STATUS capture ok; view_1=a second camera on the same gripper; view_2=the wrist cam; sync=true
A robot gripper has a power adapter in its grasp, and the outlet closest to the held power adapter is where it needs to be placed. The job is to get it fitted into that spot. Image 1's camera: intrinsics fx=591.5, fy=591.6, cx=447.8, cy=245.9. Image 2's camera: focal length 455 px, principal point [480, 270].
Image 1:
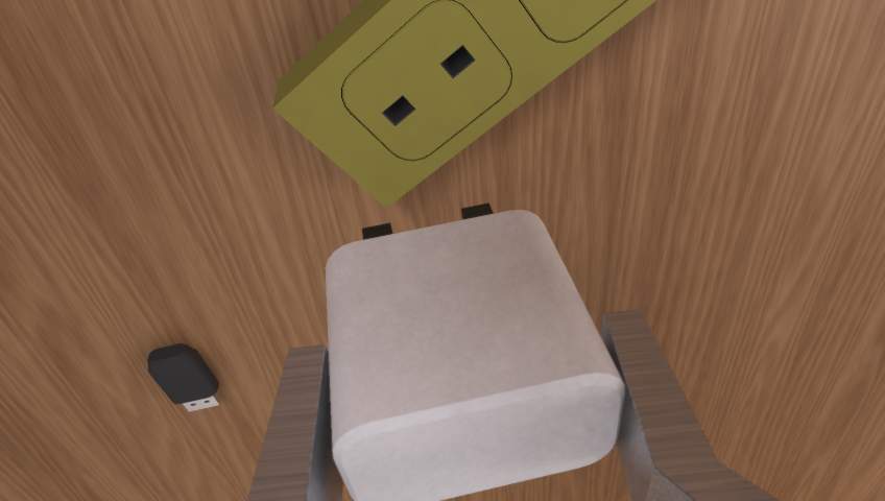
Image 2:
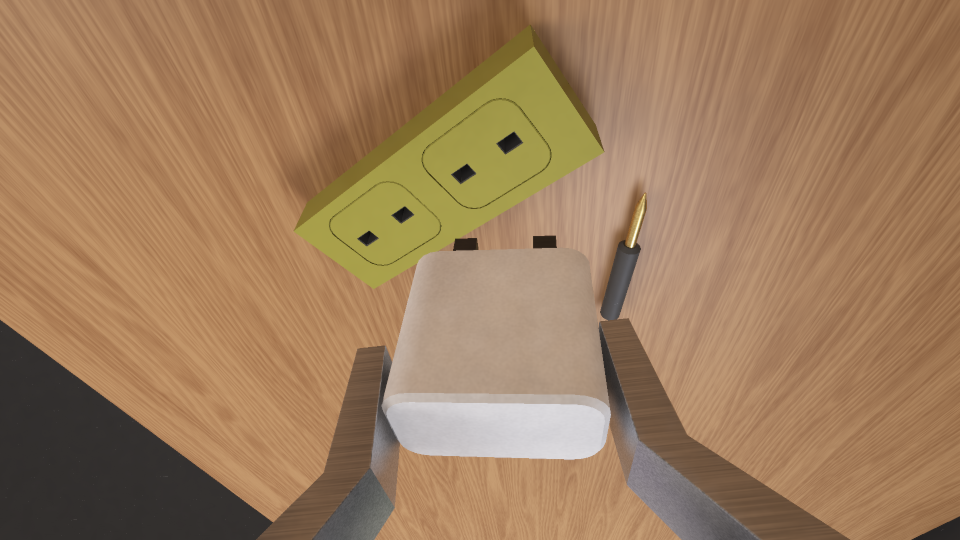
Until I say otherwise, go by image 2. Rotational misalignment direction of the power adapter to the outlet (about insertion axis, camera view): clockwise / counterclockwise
clockwise

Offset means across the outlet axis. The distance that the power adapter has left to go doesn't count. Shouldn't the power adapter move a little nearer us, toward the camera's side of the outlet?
No

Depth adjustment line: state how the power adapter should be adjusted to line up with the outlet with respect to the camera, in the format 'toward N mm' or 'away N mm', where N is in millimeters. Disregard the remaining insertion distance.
away 7 mm

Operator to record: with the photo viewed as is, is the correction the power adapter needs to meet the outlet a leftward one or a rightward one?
Leftward

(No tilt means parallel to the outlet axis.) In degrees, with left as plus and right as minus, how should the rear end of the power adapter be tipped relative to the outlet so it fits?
-3°

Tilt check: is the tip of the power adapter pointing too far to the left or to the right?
right

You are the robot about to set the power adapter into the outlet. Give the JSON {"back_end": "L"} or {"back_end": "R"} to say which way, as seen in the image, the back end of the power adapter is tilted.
{"back_end": "L"}
